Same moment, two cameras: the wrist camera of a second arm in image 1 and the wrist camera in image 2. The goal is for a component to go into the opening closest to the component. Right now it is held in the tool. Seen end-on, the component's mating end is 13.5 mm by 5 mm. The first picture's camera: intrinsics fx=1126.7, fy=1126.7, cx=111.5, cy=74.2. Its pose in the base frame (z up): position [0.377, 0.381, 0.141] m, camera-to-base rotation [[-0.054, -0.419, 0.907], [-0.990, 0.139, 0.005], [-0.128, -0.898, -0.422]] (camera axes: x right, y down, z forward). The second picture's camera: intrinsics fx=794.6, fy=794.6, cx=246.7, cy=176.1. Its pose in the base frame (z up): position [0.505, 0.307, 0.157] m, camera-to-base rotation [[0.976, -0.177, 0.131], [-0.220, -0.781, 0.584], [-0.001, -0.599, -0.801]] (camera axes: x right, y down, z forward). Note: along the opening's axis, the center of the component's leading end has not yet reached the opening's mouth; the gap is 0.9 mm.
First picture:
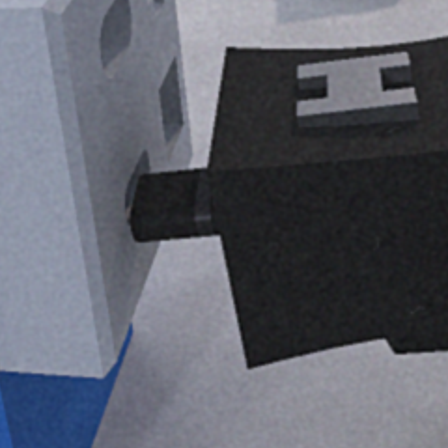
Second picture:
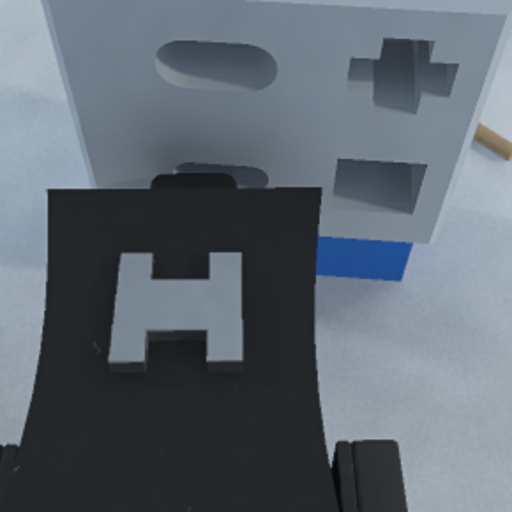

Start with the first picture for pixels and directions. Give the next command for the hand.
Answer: Swing the component's tail end 7° down in the image and 2° toward the camera, pivoting on its tip. Move the component 3.1 mm up in the image and 3.0 mm away from the camera. Then push it straight in.

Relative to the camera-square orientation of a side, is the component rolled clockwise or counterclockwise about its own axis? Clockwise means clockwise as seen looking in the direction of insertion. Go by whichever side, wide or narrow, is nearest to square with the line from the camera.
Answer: Counterclockwise

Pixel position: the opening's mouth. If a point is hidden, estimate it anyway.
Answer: (137, 186)

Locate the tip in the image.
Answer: (137, 207)

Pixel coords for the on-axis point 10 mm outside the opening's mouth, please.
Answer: (205, 187)

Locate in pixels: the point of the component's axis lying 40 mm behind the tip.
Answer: (428, 178)

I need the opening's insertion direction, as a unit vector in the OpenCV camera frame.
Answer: [-0.96, 0.01, 0.28]

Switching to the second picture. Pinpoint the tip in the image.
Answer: (194, 183)

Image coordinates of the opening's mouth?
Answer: (220, 176)

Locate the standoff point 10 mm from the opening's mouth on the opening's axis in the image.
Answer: (213, 230)

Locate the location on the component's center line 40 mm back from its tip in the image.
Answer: (183, 427)

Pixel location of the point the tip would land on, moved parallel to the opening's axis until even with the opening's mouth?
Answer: (194, 178)

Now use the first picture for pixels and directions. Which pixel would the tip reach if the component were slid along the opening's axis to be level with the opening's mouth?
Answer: (132, 207)

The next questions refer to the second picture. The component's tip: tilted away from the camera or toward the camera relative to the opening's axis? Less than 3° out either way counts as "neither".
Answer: Away

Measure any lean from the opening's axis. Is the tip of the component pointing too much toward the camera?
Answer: No
